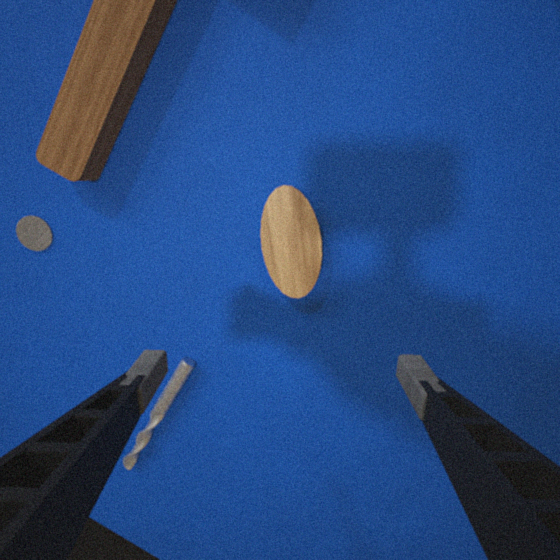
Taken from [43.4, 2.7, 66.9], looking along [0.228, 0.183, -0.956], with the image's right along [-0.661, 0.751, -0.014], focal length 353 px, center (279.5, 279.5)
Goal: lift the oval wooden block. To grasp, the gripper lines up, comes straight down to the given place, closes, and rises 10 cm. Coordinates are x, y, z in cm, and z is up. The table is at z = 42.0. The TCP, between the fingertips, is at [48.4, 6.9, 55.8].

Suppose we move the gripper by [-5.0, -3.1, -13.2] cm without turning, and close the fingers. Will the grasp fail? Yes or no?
Yes

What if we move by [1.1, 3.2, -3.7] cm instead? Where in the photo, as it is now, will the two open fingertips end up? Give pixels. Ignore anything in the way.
[233, 375] and [402, 379]

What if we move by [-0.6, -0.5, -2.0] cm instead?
[182, 319] and [384, 322]

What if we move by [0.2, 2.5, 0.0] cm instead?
[219, 404] and [439, 408]

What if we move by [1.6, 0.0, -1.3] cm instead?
[154, 371] and [358, 375]
